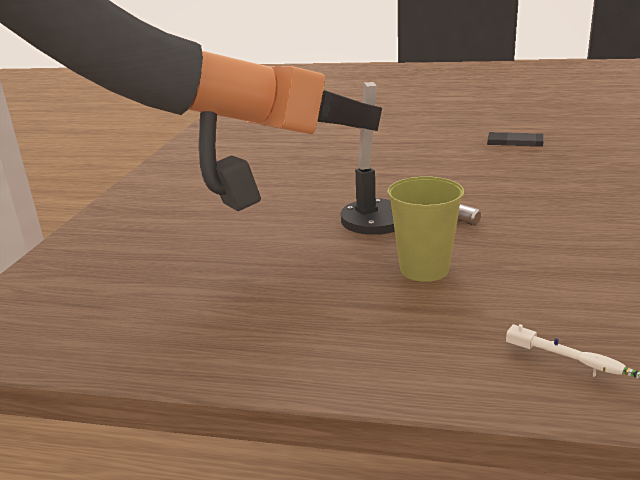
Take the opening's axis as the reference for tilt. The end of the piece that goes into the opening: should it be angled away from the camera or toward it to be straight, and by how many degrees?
Toward the camera, 8°
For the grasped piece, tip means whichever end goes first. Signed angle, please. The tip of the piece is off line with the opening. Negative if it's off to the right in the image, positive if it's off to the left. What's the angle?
6°
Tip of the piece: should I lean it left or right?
Right.
